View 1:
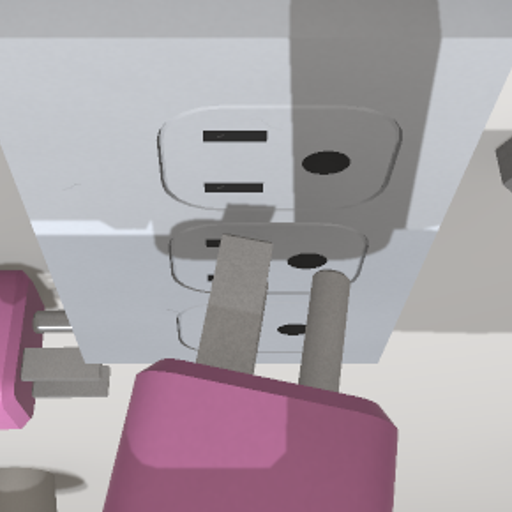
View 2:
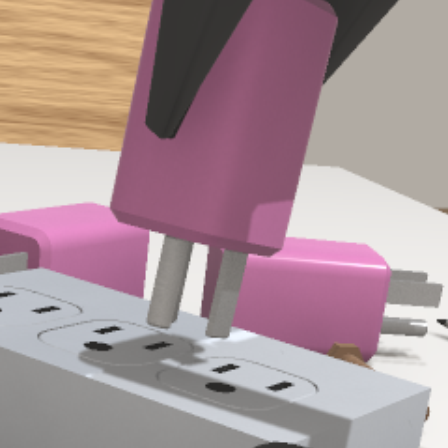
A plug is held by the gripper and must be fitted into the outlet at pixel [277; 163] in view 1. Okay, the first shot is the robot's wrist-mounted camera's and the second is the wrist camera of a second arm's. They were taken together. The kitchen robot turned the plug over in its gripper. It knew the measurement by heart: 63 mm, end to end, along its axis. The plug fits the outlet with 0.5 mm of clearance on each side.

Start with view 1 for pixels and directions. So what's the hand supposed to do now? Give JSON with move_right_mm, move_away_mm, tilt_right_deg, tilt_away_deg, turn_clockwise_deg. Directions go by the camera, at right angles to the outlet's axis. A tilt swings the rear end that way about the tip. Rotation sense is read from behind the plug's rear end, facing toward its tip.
{"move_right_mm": -0.5, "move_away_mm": -14.7, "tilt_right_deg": 11, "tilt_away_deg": 0, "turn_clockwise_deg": 0}
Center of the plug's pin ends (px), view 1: [286, 266]
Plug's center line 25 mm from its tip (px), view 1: [252, 482]
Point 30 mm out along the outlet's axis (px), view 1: [289, 435]
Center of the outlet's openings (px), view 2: [237, 381]
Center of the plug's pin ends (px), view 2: [175, 328]
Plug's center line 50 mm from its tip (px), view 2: [236, 55]
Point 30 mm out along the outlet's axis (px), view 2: [260, 221]
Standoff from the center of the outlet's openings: 6.9 mm
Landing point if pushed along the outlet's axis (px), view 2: [171, 362]
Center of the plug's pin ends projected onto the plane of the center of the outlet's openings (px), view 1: [283, 216]

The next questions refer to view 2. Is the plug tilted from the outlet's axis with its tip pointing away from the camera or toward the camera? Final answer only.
Toward

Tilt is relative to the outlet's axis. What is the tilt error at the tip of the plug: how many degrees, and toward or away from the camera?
10° toward the camera

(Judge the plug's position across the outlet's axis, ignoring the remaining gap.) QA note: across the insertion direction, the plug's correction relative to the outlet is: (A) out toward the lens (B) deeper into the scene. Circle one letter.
A

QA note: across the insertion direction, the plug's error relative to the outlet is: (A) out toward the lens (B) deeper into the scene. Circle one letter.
B
